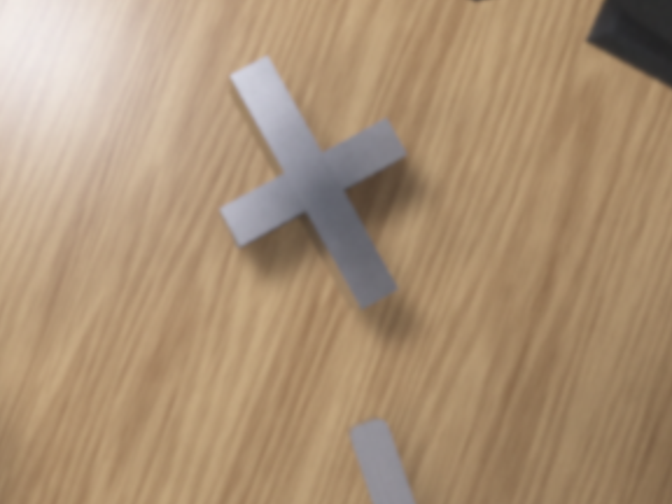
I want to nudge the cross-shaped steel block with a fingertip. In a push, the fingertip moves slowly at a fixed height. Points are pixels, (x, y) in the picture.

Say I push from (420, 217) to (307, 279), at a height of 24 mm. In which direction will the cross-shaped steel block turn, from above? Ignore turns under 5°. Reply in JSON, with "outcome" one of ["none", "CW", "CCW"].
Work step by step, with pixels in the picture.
In the picture, it goes mostly left.
The center of mass is at (309, 186).
The push's line passes below the center of mass.
Pushing left, below the center of mass, turns it clockwise.
Answer: {"outcome": "CW"}
